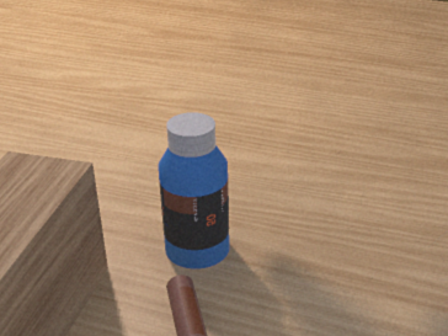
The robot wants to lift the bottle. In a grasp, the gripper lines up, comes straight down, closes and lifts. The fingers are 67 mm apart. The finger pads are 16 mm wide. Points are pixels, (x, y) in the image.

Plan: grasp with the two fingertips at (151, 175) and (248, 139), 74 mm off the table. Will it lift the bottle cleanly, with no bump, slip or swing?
Yes.
